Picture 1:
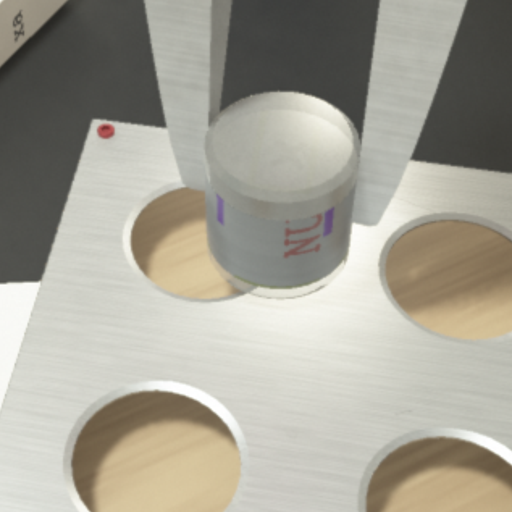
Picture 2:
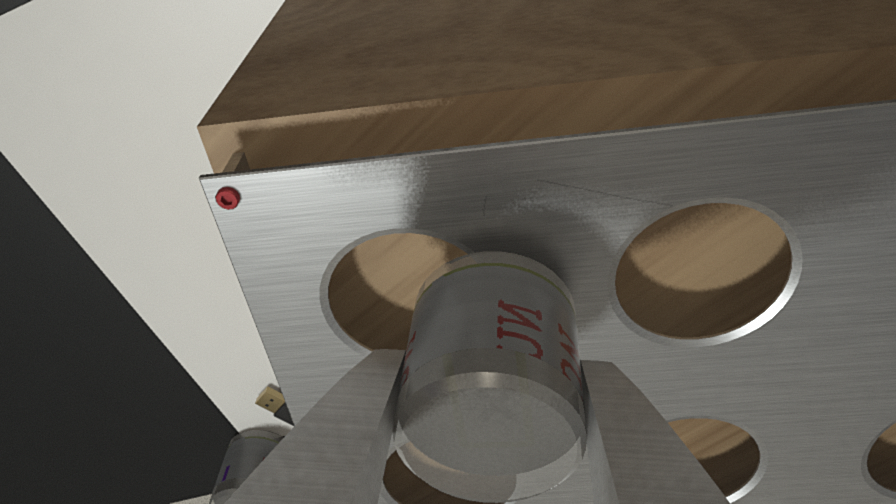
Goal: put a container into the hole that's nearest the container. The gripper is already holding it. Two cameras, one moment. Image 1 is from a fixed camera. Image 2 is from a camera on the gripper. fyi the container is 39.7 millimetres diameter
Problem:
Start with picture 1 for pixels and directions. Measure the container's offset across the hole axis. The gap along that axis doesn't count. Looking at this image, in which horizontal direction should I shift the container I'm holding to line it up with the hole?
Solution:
To the left.
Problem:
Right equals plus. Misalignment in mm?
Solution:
21.1 mm
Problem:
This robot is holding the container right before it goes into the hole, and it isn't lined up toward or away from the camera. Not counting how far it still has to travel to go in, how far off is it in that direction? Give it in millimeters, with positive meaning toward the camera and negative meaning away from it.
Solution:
+3.9 mm
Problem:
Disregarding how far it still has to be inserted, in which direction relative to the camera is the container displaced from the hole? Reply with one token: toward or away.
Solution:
toward
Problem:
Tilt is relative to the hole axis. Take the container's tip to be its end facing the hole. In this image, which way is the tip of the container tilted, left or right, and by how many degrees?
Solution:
Right, 3 degrees
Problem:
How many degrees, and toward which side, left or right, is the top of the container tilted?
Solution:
3 degrees, left
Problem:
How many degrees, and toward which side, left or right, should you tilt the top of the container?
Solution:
3 degrees, right
